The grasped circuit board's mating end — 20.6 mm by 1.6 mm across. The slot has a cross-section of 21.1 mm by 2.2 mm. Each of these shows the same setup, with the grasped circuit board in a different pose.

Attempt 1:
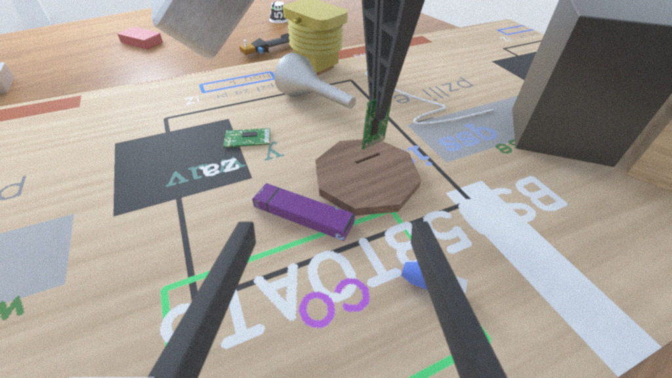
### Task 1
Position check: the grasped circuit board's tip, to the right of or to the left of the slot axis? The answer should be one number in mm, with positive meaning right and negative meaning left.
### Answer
+2.6
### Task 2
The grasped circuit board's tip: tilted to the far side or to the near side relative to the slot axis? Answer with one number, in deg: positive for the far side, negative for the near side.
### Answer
-1
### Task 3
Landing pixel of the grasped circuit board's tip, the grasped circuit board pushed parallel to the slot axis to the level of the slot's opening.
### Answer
[371, 162]

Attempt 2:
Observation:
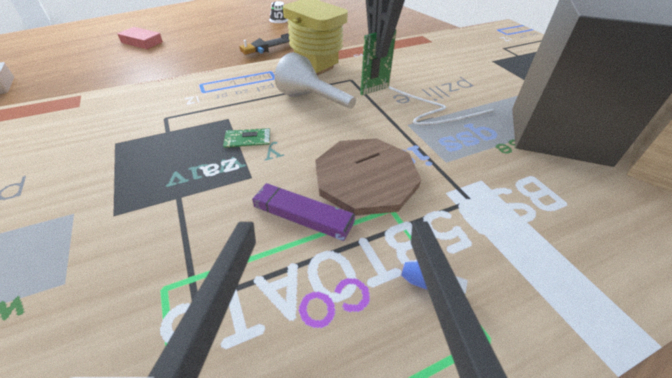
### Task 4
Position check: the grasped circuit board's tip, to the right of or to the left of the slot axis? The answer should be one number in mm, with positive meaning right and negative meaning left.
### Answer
0.0
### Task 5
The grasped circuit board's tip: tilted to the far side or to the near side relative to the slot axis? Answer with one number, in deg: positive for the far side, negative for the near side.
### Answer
0
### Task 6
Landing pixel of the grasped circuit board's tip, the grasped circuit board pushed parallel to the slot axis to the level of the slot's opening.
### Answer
[368, 157]

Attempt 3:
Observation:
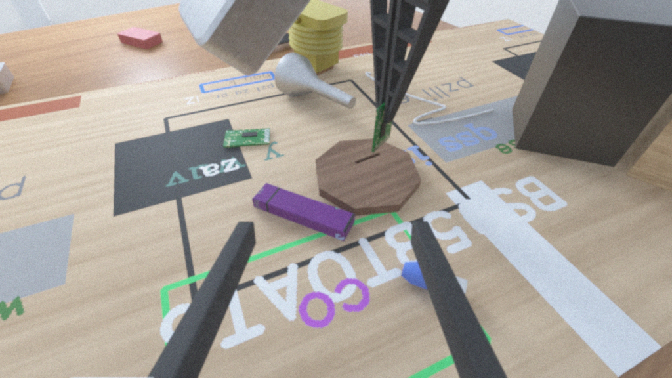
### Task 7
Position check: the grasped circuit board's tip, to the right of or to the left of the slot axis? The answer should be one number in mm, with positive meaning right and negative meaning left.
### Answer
+8.0
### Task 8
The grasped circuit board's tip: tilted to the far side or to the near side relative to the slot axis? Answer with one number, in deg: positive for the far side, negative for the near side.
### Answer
+3
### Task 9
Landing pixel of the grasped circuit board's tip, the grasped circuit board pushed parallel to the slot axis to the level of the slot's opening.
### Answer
[379, 158]

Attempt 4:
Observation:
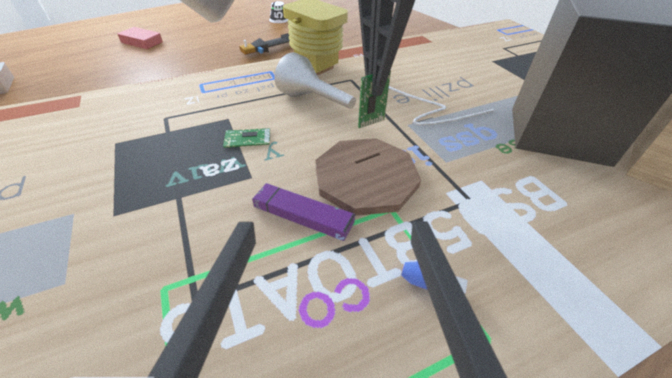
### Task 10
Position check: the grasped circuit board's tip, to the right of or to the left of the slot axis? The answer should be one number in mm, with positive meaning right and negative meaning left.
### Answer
-0.1
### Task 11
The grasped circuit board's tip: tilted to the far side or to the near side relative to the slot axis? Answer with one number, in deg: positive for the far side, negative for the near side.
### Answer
0
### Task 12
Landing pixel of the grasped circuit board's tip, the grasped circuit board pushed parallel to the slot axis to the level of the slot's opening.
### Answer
[368, 158]

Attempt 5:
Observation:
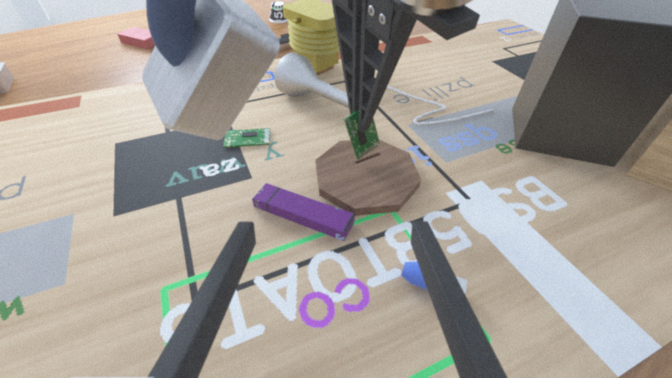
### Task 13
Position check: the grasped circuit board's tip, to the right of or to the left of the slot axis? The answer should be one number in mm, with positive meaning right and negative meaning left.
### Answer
0.0
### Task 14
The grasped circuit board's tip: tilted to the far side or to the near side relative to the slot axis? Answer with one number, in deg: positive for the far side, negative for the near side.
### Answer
+4
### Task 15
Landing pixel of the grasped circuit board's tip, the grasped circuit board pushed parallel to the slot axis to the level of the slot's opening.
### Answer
[368, 157]

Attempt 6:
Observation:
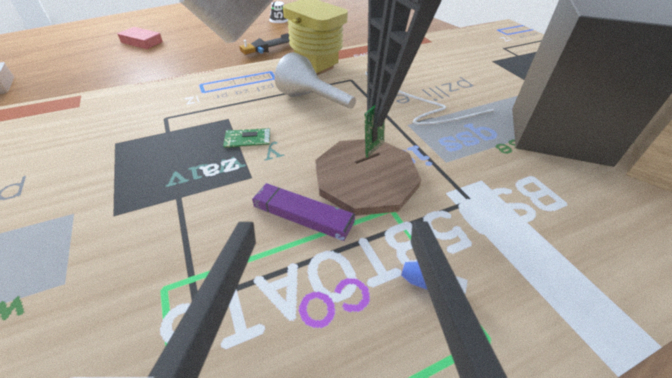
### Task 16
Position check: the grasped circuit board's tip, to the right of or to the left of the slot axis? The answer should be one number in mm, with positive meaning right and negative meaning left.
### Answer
+4.4
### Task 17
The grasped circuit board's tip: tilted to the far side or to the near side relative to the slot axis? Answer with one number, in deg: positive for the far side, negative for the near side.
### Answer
+1
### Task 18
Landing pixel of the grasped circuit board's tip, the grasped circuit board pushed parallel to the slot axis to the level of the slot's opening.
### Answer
[373, 160]

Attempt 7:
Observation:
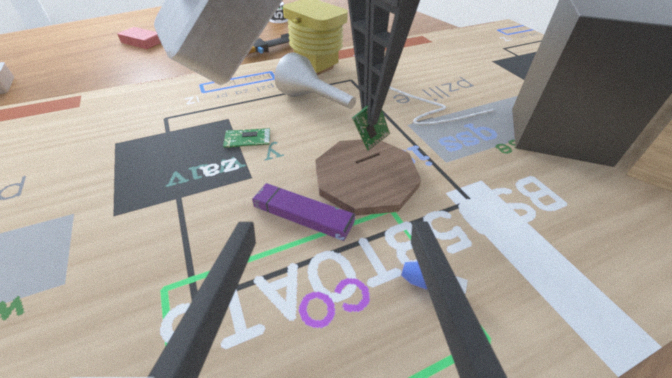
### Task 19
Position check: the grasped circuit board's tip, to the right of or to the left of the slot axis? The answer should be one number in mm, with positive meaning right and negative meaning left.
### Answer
+6.4
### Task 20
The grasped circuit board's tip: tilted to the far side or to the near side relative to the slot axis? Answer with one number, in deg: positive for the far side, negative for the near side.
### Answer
+16
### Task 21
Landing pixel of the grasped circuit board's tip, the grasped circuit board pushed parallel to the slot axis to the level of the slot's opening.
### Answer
[377, 154]
